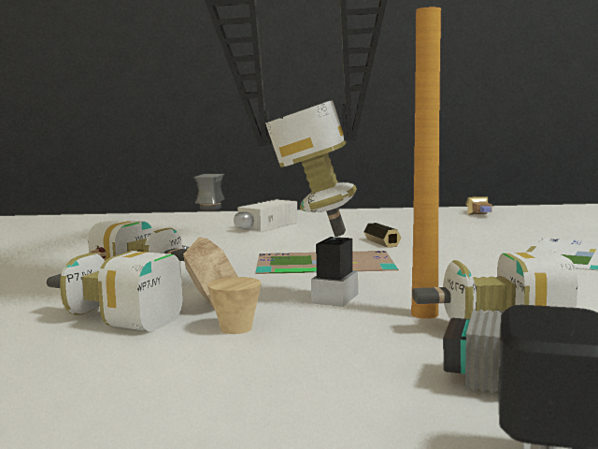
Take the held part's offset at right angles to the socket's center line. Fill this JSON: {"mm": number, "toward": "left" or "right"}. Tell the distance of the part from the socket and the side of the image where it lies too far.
{"mm": 3, "toward": "right"}
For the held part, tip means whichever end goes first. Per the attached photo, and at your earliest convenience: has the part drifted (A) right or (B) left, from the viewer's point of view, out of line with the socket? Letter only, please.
A
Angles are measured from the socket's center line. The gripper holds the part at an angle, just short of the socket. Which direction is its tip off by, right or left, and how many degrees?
Right, 18 degrees
